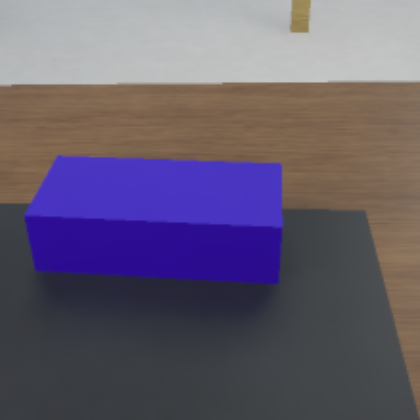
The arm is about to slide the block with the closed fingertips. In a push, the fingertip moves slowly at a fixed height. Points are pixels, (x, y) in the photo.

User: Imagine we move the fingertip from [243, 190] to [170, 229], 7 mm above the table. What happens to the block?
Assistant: It slides, and turns clockwise by about 15° (seen from above).
